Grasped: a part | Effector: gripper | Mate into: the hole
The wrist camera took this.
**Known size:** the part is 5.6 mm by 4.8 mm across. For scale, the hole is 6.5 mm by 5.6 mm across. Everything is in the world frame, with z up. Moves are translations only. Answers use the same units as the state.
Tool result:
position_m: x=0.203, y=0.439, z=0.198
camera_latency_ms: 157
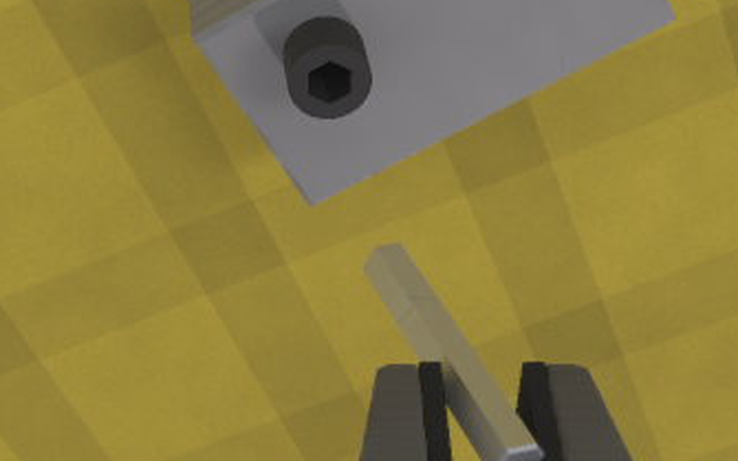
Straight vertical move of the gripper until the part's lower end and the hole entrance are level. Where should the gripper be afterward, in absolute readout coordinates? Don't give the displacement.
x=0.203, y=0.439, z=0.157
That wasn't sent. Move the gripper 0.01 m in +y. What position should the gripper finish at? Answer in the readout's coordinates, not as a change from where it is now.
x=0.203, y=0.449, z=0.198
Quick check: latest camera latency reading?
157 ms
